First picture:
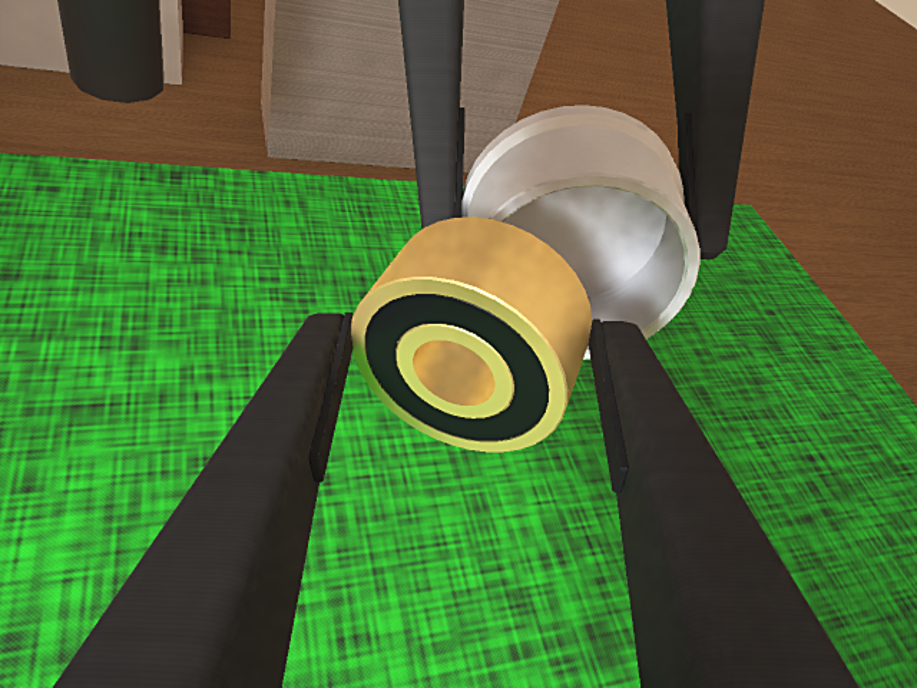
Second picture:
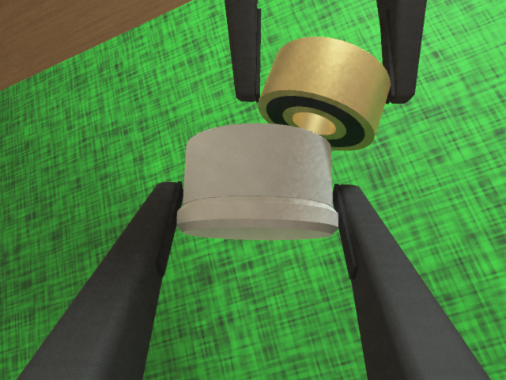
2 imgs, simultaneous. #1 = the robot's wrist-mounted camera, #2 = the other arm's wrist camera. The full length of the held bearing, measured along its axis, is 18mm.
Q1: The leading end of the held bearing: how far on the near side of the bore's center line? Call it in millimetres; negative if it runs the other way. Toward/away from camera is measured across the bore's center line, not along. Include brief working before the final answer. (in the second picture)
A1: The second picture: leading end at [313, 124], bore at [258, 150]
The first picture: leading end at [488, 309], bore at [580, 279]
Let g be the gap along the axis, d the offset away from the second picture's camera, and s the offset to the right in the second picture
s ≈ 17.7 mm
In the second picture it looks 8.7 mm out along the axis: 0.95 g - 0.31 d + 0.03 s = 8.7
In the first picture it looks 2.5 mm out along the axis: 0.62 g + 0.74 d - 0.27 s = 2.5
Solving: g = 9.3 mm, d = 2.1 mm
Answer: -2.1
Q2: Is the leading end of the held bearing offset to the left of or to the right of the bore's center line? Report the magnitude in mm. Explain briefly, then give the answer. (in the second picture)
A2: Leading end at [313, 124], bore at [258, 150]
Gap along the axis ≈ 9.3 mm
Pushed straight in, it lands at [314, 151]
Its miss has a component of 56.0 px right
Scale that way ≈ 3.16 px/mm
Offset = 56.0 / 3.16 = 17.7 mm
Answer: 17.7 mm right
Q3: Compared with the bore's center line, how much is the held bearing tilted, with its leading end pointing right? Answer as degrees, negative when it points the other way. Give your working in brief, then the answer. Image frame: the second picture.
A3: Leading end at [313, 124]
10 mm back along its center line: [323, 97]
If it were straight, that would be at [313, 95]
The difference has a component of 10.0 px right
At about 3.08 px/mm, that's 10.0 / 3.08 = 3.2 mm
Its rear end leans asin(3.2 / 10) = 19° that way, so its leading end points left
Answer: -19
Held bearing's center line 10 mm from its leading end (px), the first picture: [469, 343]
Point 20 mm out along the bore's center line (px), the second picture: [259, 92]
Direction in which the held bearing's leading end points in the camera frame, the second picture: [-0.34, 0.92, -0.19]
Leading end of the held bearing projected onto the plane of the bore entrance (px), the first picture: [488, 278]
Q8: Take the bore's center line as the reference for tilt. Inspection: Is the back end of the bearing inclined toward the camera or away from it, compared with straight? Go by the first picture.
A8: The back end is inclined 3° toward the camera.
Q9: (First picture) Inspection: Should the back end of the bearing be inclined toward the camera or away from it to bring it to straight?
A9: The back end should be inclined 3° away from the camera.
